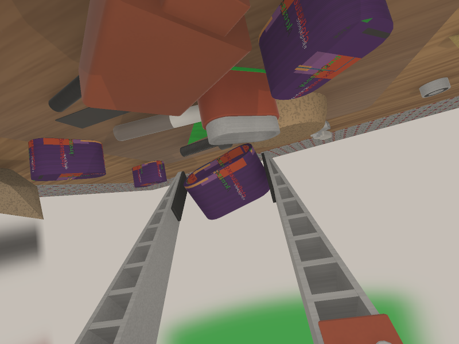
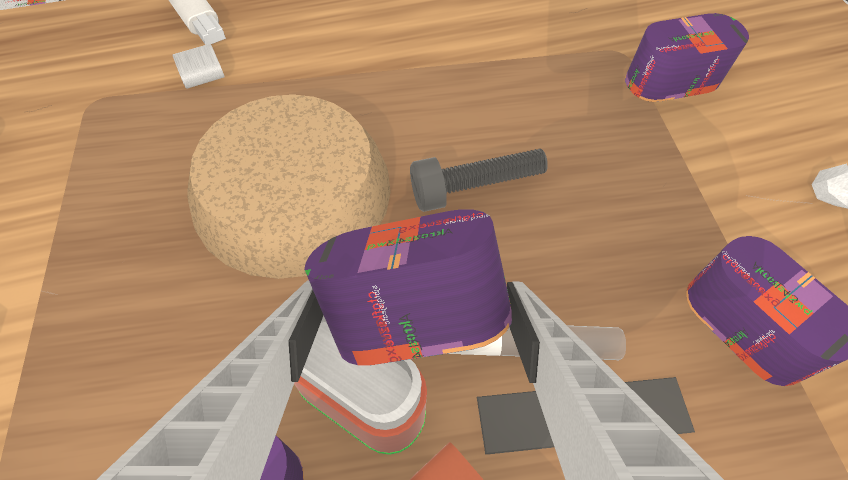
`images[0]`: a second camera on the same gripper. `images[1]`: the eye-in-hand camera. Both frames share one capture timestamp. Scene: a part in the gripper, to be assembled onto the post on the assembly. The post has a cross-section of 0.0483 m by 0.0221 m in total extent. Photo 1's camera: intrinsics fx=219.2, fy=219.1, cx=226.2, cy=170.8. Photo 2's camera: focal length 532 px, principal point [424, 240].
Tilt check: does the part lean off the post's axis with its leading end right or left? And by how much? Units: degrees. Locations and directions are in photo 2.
right, 11°
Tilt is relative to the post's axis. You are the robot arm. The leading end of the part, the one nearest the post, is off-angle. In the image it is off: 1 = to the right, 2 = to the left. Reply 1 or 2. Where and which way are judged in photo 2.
1
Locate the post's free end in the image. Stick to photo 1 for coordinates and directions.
[245, 137]
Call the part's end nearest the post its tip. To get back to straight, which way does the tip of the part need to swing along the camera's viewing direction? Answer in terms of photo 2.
Away from the camera
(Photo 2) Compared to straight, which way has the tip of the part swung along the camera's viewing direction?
Toward the camera
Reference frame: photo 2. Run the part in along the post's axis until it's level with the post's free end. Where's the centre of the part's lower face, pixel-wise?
[423, 341]
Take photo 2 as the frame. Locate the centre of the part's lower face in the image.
[423, 327]
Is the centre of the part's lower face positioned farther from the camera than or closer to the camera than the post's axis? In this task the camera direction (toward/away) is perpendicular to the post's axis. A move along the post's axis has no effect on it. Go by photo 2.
farther
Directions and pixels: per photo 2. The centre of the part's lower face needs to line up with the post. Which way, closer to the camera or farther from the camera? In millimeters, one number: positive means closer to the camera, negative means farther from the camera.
3
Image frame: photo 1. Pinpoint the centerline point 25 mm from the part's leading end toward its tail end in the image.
[234, 192]
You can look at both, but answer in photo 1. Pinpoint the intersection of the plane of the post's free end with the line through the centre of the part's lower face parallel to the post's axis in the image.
[213, 148]
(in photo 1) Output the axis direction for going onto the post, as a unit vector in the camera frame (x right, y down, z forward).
[-0.20, -0.97, 0.13]
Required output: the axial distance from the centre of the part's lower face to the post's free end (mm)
11 mm
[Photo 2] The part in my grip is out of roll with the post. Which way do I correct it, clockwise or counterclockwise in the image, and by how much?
Clockwise, by 34°.
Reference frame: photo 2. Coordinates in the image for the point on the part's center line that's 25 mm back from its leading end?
[401, 257]
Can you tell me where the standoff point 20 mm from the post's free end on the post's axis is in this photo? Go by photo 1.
[252, 168]
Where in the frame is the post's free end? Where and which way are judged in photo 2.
[349, 360]
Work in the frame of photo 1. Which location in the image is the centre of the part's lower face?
[216, 164]
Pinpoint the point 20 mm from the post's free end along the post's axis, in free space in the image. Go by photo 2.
[342, 336]
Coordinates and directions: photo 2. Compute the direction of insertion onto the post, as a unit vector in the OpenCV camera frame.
[-0.02, 0.52, 0.85]
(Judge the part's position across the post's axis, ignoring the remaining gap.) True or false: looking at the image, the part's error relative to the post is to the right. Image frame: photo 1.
False
